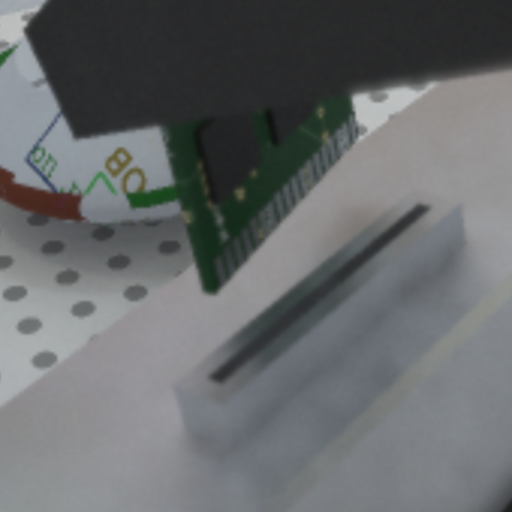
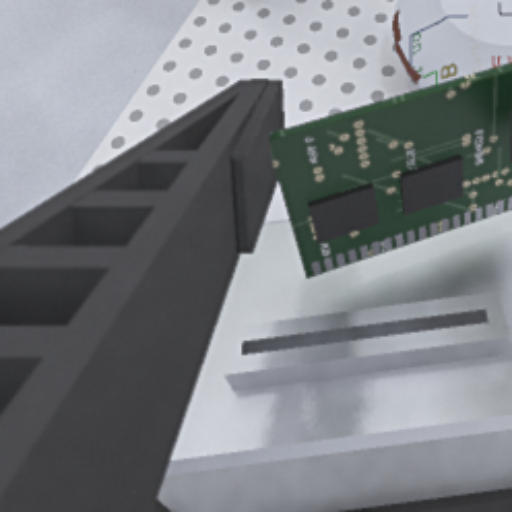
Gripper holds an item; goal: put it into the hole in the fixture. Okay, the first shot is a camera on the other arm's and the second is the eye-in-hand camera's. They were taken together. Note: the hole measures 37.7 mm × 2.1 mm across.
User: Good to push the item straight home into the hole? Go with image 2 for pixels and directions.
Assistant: No. Roll the item 13 deg clockwise, as seen from its tail end. Shift the item 10.0 mm to the left and 13.4 mm toward the viewer. Then slide it straight in.
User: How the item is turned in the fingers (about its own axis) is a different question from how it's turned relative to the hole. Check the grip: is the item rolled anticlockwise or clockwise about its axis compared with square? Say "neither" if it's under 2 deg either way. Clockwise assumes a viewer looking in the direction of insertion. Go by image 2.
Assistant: anticlockwise
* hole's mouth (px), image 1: [327, 286]
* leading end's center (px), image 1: [287, 210]
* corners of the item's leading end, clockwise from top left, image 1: [348, 137], [359, 138], [215, 296], [203, 294]
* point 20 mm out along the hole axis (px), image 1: [299, 131]
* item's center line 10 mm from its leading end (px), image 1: [272, 138]
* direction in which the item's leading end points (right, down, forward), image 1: [0.14, 0.85, 0.51]
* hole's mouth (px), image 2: [364, 331]
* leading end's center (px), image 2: [413, 239]
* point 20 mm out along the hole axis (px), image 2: [349, 265]
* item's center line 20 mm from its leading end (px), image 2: [406, 163]
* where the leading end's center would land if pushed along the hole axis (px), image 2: [413, 242]
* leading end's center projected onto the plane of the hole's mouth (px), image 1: [289, 216]
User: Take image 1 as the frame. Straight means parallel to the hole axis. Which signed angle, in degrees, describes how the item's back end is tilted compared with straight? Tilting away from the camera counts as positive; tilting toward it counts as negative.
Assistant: +2°
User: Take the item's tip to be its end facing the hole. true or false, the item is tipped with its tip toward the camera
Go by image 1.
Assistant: true
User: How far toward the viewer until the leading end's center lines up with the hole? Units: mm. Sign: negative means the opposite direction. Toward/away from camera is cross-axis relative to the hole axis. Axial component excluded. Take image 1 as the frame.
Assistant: 16.5
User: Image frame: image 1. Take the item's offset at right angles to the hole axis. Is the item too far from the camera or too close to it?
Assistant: Too far from the camera, by 16.5 mm.
